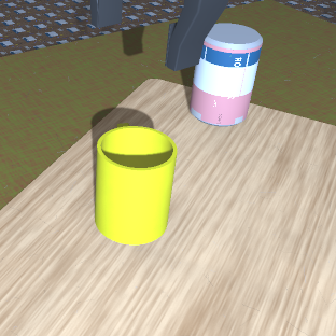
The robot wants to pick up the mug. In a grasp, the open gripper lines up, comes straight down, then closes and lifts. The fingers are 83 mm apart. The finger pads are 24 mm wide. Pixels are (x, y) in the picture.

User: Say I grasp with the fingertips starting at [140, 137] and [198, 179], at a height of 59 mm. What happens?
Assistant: A finger hits the mug on the way in.
